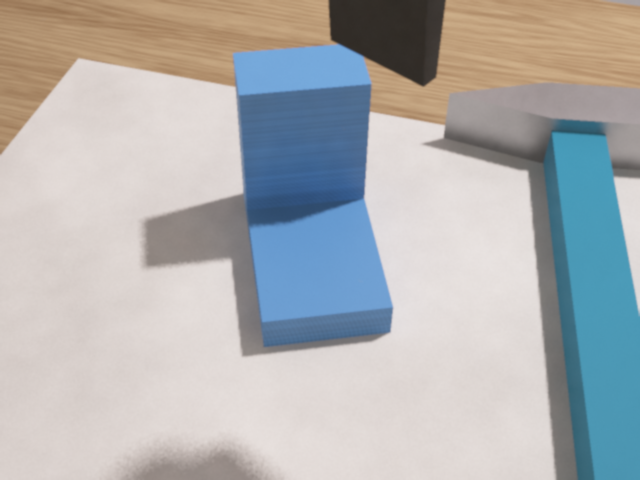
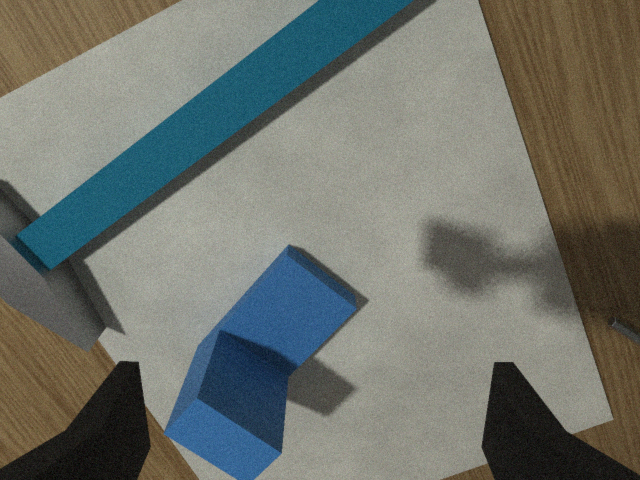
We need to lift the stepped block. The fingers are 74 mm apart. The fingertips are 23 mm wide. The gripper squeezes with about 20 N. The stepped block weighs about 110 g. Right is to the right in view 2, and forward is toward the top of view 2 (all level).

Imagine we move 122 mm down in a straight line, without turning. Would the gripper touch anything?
No.
